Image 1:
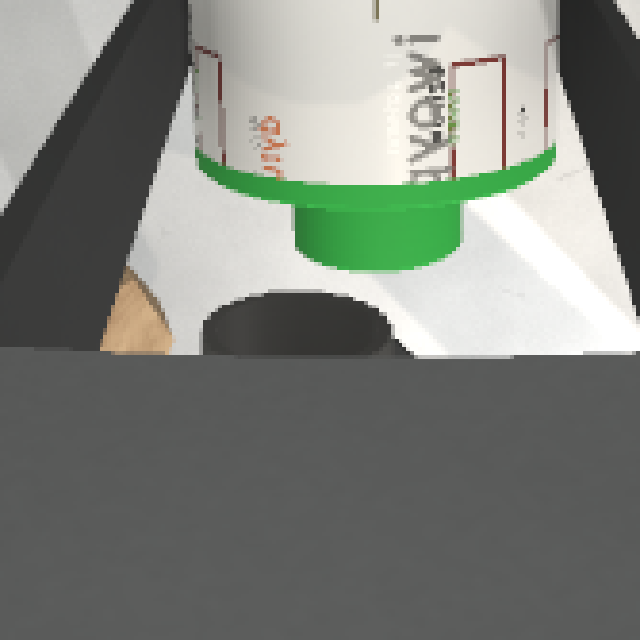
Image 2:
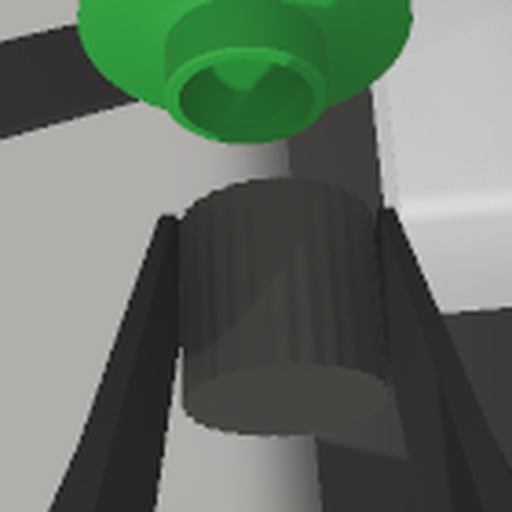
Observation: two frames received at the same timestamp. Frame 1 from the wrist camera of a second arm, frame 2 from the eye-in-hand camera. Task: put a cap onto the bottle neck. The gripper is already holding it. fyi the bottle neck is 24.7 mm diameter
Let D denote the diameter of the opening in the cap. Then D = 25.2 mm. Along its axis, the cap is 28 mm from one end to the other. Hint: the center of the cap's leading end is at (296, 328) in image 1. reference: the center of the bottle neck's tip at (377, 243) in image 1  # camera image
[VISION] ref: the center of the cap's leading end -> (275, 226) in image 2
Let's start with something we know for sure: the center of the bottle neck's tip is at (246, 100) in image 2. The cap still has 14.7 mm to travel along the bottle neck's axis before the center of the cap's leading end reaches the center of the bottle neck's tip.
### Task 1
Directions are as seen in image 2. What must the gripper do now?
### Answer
Move the cap 3.9 mm left and 12.3 mm closer to the camera. Then guide it straight on.
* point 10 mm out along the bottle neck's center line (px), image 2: (247, 156)
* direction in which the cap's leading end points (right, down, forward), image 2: [-0.06, -0.88, 0.46]
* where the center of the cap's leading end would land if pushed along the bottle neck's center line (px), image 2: (273, 145)
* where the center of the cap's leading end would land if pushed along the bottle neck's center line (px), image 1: (293, 238)
